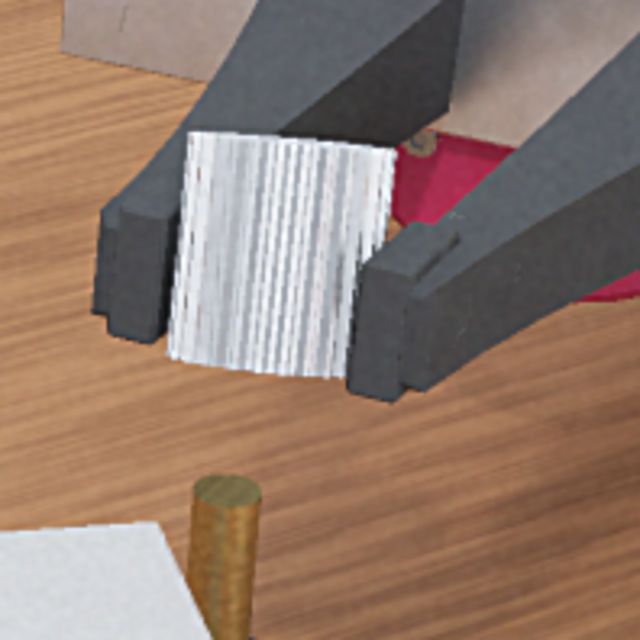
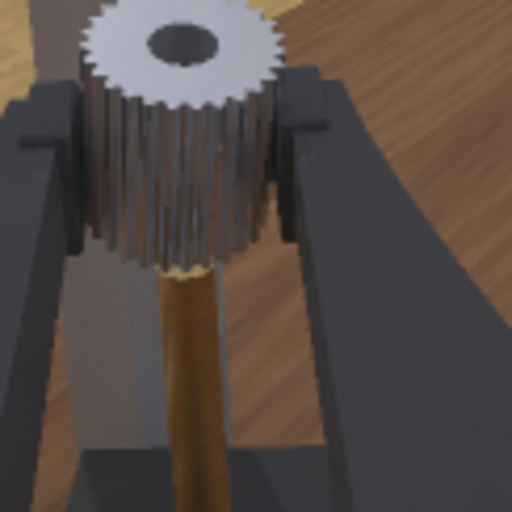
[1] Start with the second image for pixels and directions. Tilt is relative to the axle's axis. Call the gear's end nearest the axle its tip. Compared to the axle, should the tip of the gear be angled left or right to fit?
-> Right.
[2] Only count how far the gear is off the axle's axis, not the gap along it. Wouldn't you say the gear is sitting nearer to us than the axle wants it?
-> Yes
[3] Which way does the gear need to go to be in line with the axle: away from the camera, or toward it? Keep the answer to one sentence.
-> It needs to go away from the camera.
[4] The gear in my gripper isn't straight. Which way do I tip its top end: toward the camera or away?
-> Away from the camera.
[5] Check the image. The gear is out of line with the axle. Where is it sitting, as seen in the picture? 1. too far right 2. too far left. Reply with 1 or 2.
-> 2
